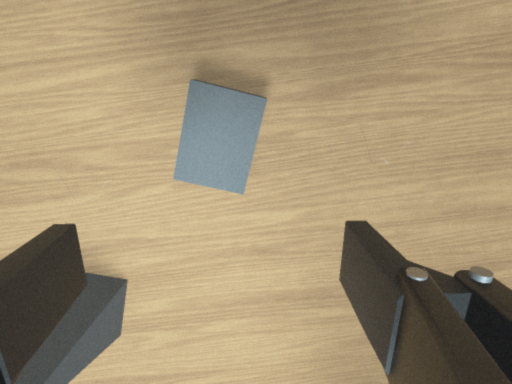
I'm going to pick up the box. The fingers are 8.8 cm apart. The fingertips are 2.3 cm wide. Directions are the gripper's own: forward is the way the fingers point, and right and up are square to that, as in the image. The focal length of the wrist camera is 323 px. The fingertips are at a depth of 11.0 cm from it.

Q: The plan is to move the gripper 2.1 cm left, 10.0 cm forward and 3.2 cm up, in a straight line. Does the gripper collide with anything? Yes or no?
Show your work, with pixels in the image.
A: Path of the gripper's tip: (214, 253) to (190, 120)
Height above the table: 13.4 cm to 3.5 cm
Nothing is in the way.
Answer: No

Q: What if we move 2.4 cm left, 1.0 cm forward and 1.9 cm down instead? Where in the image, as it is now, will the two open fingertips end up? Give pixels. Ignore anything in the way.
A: (38, 287) and (269, 283)

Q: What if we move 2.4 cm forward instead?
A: (109, 224) and (325, 222)

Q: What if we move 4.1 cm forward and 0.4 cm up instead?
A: (123, 200) and (316, 198)

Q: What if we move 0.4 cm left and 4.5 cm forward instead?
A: (119, 205) and (306, 203)

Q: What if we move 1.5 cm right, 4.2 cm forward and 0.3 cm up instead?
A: (157, 201) and (348, 199)
